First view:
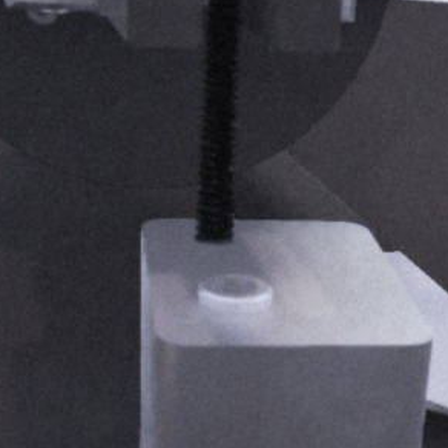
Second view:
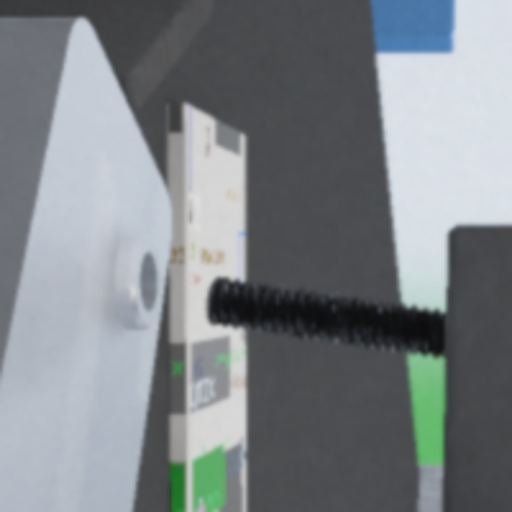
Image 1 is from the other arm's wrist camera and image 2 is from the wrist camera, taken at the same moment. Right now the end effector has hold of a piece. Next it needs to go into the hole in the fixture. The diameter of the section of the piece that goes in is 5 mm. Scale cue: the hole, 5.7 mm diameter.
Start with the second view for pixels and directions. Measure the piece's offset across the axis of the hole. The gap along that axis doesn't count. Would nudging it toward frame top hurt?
No
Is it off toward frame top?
No
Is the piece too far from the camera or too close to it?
Too far from the camera, by 2.2 mm.
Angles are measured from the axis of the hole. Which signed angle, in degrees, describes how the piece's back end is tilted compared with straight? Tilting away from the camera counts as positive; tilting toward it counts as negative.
-6°
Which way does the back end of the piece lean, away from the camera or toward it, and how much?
Toward the camera, 6 degrees.
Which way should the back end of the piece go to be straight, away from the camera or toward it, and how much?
Away from the camera, 6 degrees.
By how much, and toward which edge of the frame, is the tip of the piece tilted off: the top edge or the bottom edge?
8° toward the top edge
